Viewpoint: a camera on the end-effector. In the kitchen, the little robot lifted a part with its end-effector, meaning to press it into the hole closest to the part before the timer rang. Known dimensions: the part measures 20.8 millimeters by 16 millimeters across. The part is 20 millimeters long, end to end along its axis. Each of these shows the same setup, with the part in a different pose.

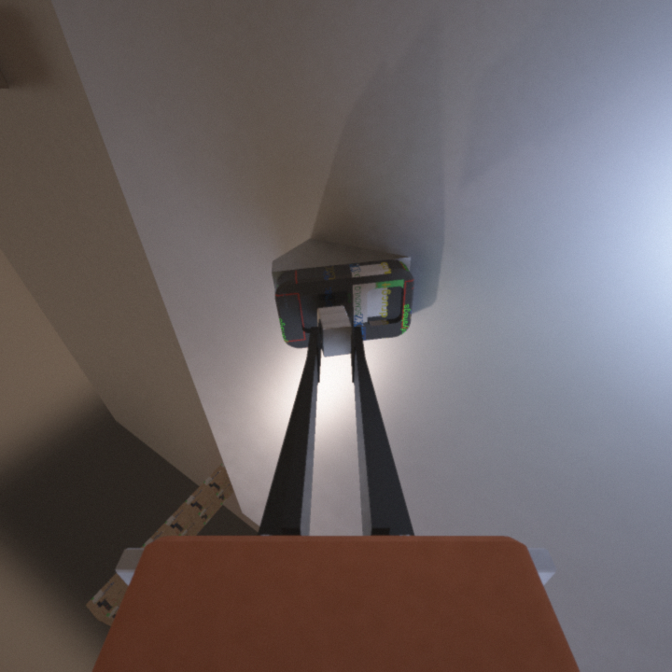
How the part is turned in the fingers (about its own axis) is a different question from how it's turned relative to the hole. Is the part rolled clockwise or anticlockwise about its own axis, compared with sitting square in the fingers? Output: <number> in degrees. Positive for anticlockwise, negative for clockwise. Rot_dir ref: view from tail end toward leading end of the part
-0.3
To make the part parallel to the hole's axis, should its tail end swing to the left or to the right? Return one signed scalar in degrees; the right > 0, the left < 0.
-4.7
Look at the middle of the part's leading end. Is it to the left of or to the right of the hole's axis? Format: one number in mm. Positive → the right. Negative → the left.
6.7
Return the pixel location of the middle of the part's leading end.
(330, 321)
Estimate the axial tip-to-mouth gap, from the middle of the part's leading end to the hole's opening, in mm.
8.8 mm

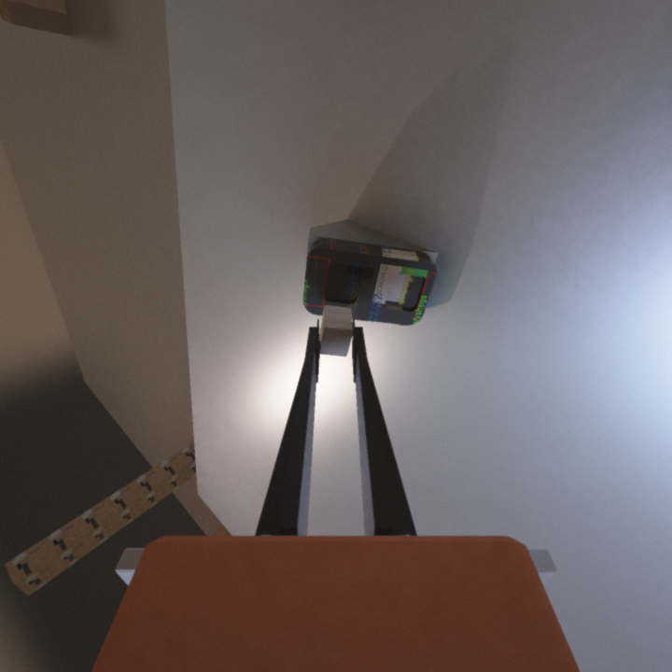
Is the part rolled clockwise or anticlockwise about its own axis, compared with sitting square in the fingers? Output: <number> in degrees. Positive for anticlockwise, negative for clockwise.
-9.4
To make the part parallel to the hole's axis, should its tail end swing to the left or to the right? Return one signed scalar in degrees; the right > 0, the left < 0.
-1.6
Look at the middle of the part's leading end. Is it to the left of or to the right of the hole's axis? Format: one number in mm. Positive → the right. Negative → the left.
-4.8
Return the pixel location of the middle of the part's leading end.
(335, 320)
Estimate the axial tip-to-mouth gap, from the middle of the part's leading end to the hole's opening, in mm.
29.1 mm

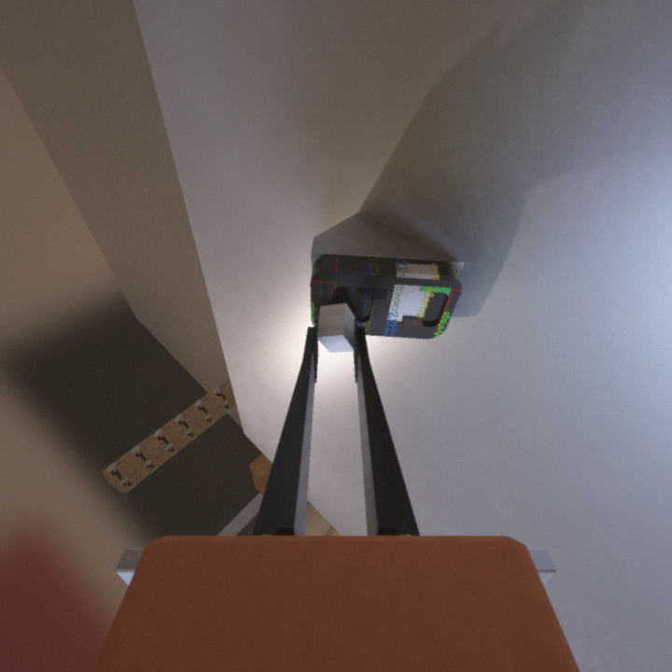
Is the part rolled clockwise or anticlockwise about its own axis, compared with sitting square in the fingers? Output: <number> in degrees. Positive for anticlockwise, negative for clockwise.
20.3
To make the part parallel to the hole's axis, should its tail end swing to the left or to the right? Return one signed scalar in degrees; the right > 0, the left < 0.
2.9
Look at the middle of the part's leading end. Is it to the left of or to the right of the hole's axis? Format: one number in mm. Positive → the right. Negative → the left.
-7.5
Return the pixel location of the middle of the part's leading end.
(339, 313)
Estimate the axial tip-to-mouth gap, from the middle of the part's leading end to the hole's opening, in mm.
3.4 mm
